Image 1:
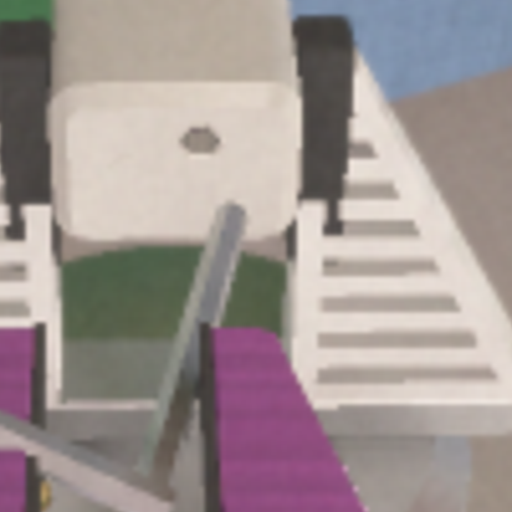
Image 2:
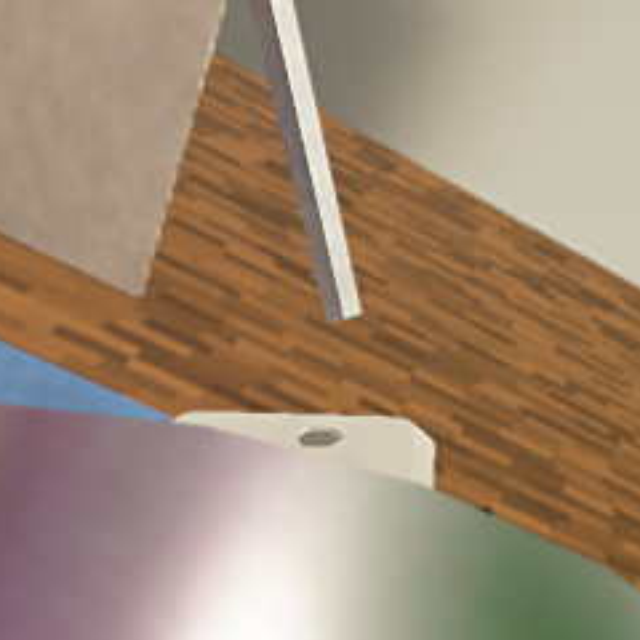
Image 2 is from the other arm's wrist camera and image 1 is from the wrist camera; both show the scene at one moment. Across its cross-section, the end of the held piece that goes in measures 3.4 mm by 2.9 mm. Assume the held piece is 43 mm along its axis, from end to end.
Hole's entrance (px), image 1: [200, 142]
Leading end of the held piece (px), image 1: [232, 214]
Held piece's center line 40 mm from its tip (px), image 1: [151, 492]
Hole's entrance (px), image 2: [318, 436]
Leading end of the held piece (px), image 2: [344, 316]
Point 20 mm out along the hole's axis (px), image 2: [304, 198]
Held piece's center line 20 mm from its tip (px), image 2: [279, 35]
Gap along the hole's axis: 11 mm
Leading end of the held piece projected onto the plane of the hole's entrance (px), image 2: [348, 438]
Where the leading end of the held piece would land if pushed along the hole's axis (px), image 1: [227, 144]
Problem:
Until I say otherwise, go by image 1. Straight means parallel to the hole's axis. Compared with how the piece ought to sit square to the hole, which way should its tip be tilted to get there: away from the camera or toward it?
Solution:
Toward it
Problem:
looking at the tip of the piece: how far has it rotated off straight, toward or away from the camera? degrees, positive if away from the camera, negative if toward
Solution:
+7.9°
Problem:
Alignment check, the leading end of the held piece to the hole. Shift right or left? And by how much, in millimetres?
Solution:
Left, 3 mm
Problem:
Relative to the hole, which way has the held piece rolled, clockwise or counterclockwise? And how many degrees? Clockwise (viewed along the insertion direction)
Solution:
Hard to tell from this view: probably between 37.0° clockwise and 1.0° counterclockwise. A closer look or another angle would help.
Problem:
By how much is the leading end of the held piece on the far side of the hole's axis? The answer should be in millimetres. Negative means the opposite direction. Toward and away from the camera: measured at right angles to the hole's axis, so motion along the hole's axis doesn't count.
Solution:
0
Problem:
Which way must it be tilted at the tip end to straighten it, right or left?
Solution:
left
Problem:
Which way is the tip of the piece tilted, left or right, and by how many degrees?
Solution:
Right, 11.5 degrees
